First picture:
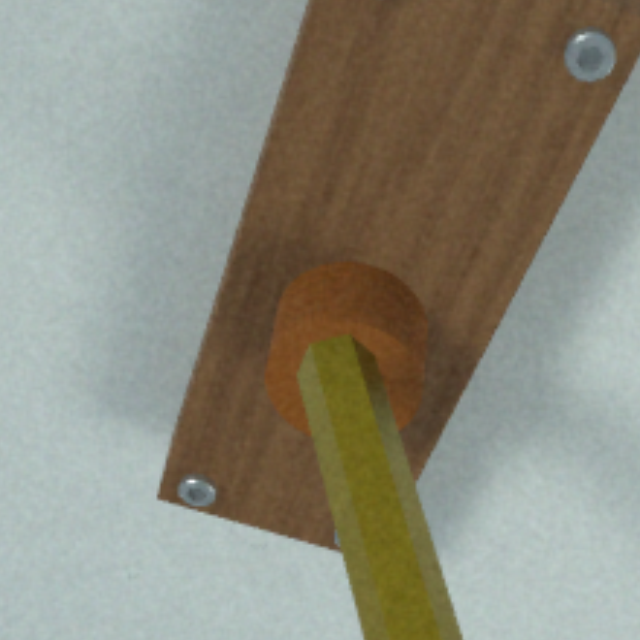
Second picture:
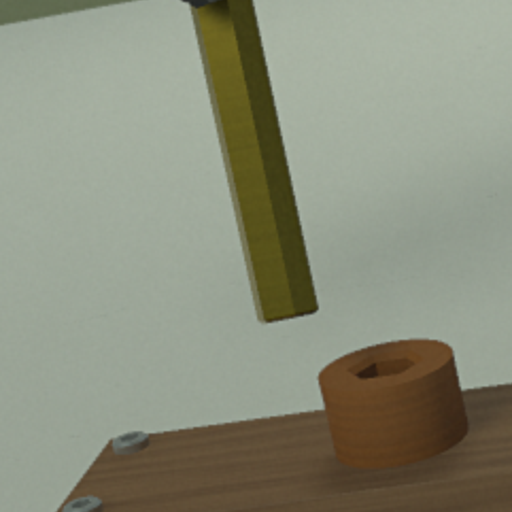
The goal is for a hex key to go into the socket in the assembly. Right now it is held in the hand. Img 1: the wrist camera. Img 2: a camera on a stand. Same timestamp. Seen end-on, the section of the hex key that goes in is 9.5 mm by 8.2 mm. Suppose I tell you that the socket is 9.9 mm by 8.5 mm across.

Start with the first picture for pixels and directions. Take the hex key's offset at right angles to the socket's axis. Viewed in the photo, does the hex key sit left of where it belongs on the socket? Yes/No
Yes

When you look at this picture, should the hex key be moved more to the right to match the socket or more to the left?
right

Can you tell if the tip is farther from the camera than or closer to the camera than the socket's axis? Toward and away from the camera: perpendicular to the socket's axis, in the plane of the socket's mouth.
closer

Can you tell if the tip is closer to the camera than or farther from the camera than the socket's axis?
closer

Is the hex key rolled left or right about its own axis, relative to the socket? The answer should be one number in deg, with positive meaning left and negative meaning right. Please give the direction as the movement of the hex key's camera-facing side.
-3

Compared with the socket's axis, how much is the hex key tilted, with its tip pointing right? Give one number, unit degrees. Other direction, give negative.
-16

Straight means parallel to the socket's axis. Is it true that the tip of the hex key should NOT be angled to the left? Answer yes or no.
yes
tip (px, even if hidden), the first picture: [334, 361]
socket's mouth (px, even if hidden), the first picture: [344, 385]
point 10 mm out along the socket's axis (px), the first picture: [337, 437]
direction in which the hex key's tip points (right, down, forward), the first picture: [-0.23, -0.78, 0.58]
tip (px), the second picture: [289, 318]
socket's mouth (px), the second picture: [385, 364]
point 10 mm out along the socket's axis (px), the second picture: [371, 301]
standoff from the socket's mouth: 10.4 mm
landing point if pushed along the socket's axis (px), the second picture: [304, 384]
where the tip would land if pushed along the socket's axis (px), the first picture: [342, 307]

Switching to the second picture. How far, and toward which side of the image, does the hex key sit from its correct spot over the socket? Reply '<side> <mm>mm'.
left 12.2mm

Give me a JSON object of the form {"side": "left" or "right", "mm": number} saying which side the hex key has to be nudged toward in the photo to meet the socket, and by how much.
{"side": "right", "mm": 12.2}
